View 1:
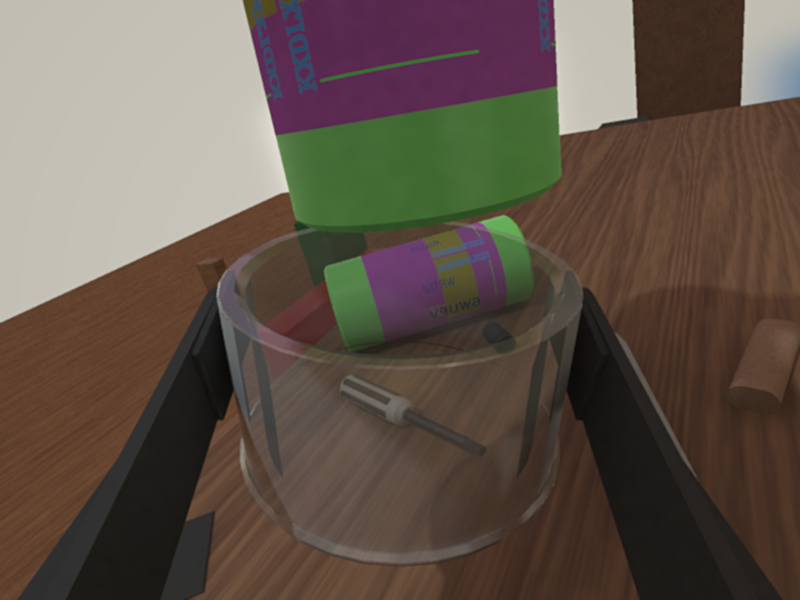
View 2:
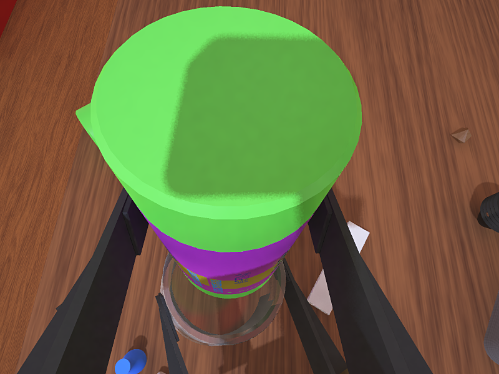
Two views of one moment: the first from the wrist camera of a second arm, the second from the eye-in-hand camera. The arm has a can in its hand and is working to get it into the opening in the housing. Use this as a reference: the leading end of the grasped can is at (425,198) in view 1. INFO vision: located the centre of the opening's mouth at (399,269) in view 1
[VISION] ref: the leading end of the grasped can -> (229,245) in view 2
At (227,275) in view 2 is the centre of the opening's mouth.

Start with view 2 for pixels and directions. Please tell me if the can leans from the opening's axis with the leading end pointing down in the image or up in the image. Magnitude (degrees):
0 degrees

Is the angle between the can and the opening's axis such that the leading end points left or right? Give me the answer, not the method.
right

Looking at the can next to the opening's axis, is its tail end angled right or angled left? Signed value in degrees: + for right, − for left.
-11

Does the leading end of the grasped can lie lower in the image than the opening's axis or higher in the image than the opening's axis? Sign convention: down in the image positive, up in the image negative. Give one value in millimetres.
-17

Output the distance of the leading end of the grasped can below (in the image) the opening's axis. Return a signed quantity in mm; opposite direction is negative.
-17

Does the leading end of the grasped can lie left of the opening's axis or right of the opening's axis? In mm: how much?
1 mm left
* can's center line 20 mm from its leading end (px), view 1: (413,115)
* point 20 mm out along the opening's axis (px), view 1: (399,184)
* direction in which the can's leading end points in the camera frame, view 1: [0.16, 0.92, 0.36]
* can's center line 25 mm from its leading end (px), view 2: (229,233)
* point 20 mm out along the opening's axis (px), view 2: (232,269)
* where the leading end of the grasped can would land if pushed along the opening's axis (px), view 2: (226,250)
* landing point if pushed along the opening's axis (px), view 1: (424,246)

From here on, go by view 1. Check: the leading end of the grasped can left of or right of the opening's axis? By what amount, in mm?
6 mm right

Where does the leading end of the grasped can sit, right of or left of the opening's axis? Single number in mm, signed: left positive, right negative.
-6
